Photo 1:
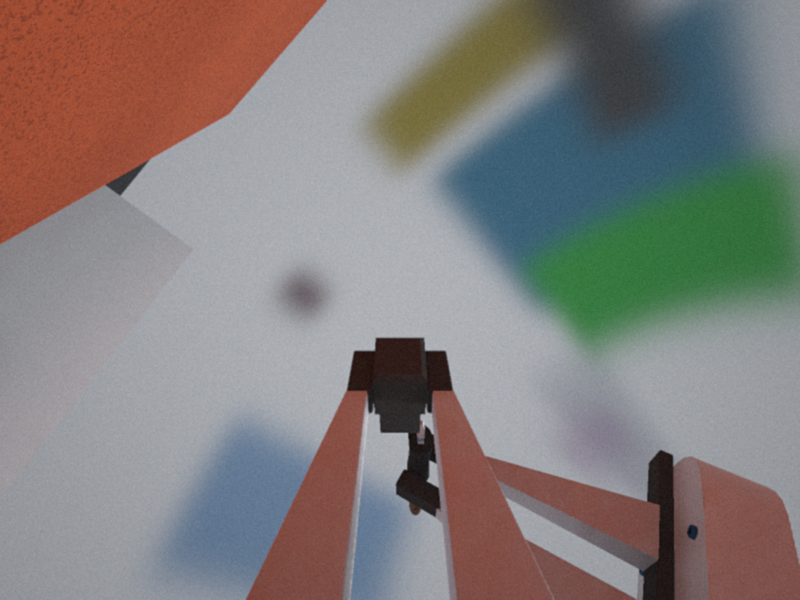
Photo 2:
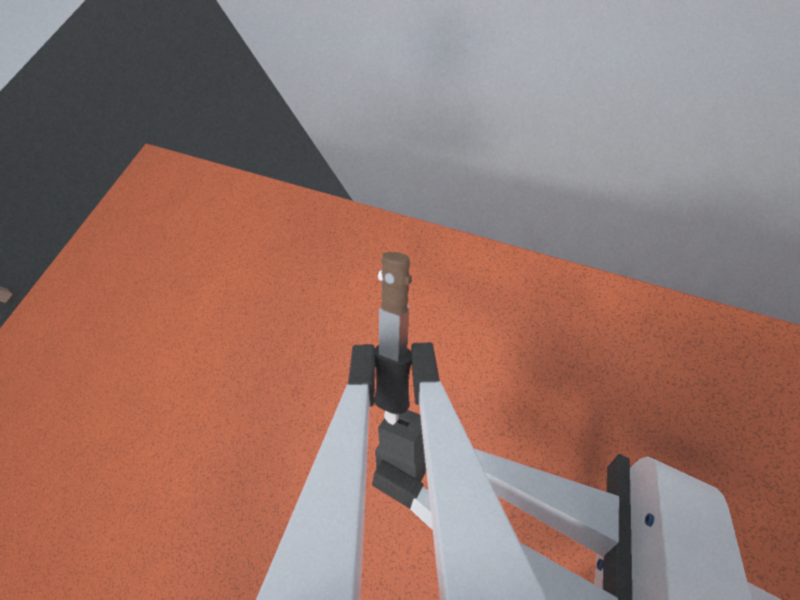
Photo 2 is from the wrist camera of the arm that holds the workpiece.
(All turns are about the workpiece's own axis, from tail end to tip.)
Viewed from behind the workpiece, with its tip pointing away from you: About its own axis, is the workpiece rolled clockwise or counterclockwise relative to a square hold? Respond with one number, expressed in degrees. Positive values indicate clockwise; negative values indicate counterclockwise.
+31
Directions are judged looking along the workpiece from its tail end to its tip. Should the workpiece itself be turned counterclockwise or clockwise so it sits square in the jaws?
counterclockwise
